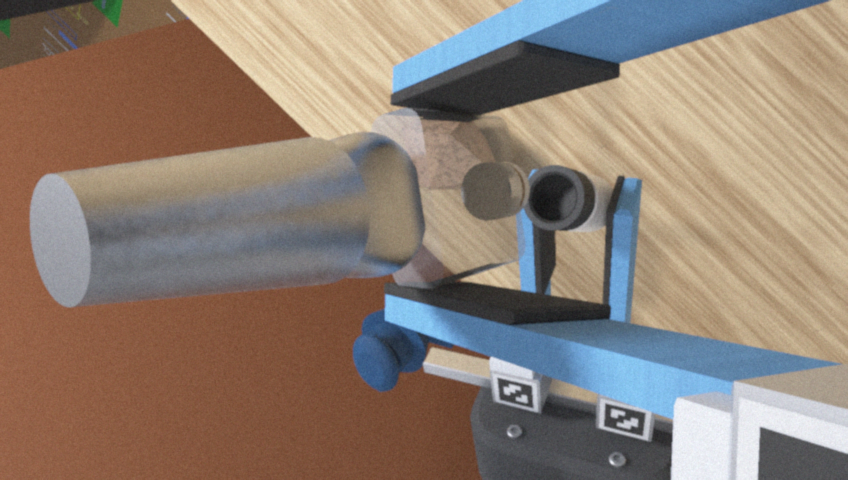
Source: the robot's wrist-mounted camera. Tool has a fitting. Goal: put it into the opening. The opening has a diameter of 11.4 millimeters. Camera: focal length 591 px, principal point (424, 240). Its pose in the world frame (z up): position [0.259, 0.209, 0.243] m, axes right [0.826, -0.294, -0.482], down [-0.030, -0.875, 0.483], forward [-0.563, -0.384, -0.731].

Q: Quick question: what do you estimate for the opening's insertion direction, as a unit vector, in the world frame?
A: [0.00, -0.49, -0.87]
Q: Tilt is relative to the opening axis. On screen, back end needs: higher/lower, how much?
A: Higher, 8°
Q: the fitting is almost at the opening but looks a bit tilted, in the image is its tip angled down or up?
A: its tip is angled up.
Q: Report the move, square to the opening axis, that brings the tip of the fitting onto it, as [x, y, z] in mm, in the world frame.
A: [-1.6, 0.0, 0.0]
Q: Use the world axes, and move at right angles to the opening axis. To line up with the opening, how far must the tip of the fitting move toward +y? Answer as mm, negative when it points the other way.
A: 0
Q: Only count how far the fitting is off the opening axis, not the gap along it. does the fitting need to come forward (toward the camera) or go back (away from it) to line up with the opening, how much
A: back, 2 mm
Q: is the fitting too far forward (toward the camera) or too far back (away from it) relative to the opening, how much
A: too far forward, 2 mm
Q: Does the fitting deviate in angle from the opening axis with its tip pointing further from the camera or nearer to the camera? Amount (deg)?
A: Nearer, 1 degree
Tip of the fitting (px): (511, 188)
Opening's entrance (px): (552, 197)
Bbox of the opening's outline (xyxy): [530, 174, 575, 221]
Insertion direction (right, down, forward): [0.56, 0.01, 0.83]
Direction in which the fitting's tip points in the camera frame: [0.59, -0.12, 0.79]
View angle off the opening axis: 22 degrees
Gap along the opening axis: 26 mm
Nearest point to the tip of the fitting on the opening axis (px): (504, 189)
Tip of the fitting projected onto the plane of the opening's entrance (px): (558, 197)
